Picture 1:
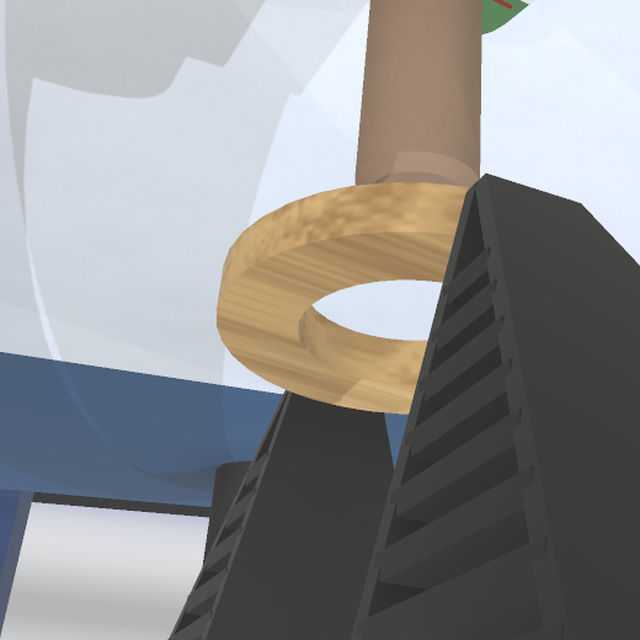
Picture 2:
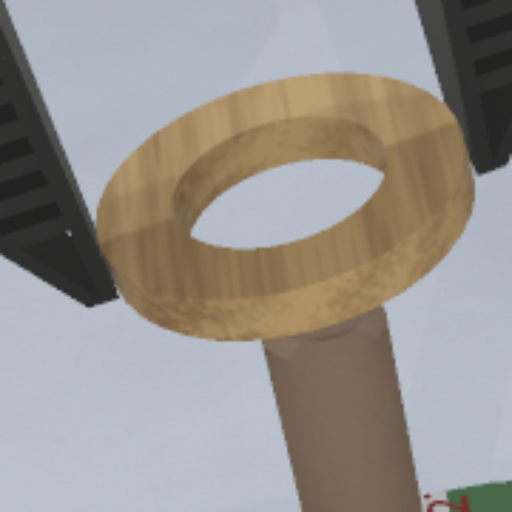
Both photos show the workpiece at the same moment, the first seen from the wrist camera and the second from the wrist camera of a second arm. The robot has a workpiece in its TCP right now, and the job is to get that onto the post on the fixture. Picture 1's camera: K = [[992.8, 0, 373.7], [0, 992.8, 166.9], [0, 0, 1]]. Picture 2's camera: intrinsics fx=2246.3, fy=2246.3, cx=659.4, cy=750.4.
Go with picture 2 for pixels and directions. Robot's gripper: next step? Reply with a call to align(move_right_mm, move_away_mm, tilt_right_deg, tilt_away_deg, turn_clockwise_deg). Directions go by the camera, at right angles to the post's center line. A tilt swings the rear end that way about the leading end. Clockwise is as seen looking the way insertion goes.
align(0.9, 0.5, 6, 2, 0)
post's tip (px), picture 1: (416, 196)
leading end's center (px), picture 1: (412, 290)
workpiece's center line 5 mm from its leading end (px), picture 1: (411, 332)
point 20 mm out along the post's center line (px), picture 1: (408, 365)
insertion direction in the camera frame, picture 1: [0.06, -0.86, 0.51]
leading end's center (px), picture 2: (293, 223)
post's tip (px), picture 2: (320, 312)
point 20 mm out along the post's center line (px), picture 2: (287, 154)
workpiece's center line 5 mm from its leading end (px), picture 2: (280, 184)
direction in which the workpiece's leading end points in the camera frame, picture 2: [0.16, 0.65, 0.74]
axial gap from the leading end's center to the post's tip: 12.0 mm
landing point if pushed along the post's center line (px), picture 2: (313, 316)
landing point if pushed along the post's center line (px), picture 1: (417, 192)
